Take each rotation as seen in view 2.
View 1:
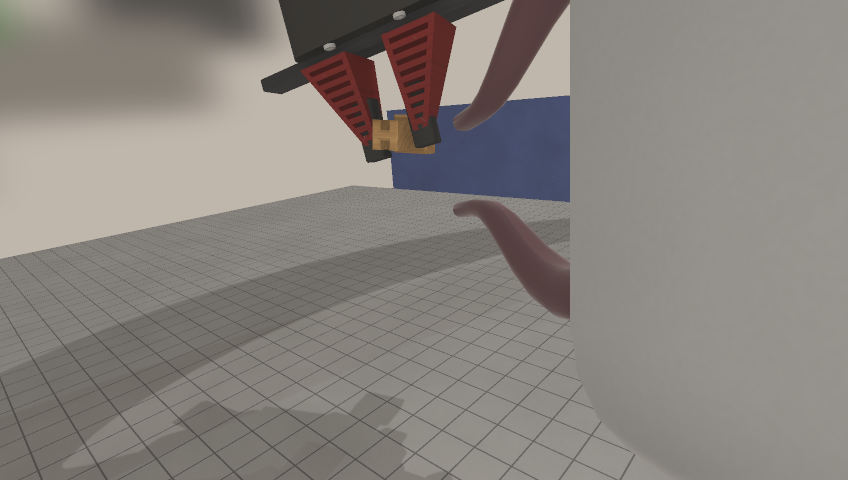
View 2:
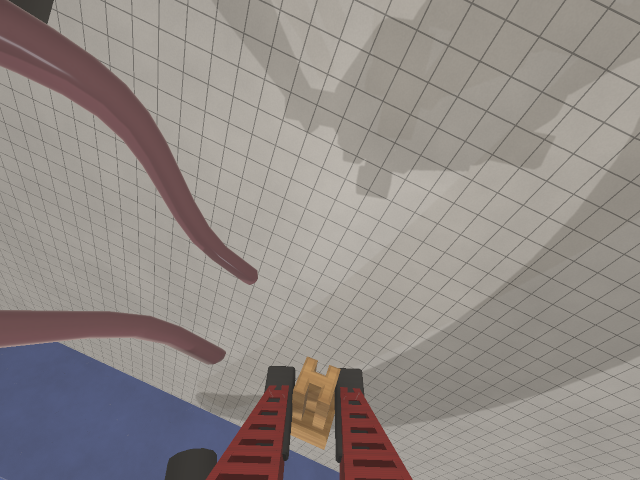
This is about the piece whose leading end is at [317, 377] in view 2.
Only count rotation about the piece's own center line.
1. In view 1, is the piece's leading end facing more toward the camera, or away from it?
toward
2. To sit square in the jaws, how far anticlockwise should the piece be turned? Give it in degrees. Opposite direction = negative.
18
